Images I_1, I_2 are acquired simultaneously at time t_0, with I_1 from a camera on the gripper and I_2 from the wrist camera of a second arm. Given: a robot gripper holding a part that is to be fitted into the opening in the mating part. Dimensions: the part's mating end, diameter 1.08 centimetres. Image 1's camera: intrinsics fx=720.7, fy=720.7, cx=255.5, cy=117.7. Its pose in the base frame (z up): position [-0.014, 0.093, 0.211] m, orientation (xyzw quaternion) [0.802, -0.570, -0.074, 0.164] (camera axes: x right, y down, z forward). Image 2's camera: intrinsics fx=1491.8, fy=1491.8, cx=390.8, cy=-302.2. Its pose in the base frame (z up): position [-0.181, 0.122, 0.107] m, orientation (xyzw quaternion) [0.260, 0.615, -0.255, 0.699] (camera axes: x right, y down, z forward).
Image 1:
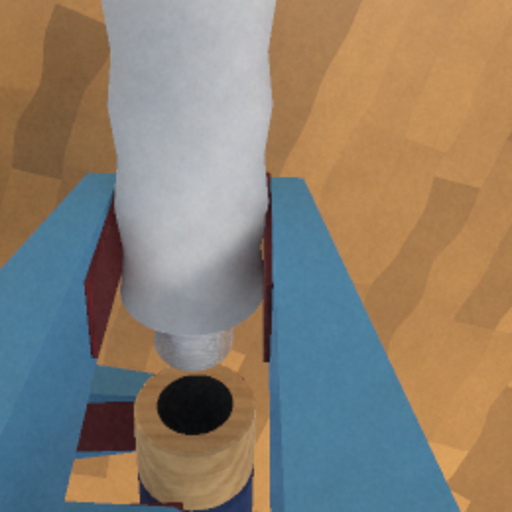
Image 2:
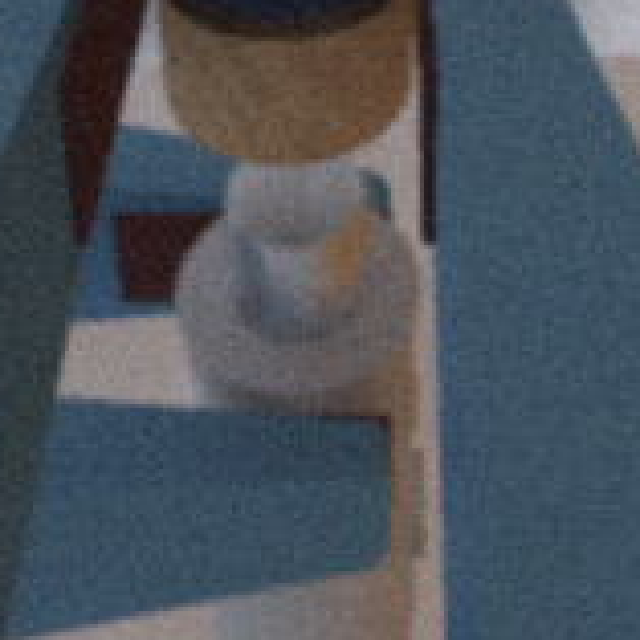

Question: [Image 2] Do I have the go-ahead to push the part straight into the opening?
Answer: Yes. It's lined up and straight, so guide it straight in.
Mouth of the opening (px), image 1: (195, 403)
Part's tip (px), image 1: (194, 343)
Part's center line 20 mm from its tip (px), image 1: (192, 223)
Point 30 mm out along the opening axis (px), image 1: (192, 232)
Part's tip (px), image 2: (294, 192)
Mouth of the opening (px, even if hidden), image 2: (289, 77)
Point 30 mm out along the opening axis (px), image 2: (301, 358)
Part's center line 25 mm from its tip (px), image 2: (304, 409)
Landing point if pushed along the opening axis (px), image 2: (289, 77)
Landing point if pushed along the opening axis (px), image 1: (195, 403)
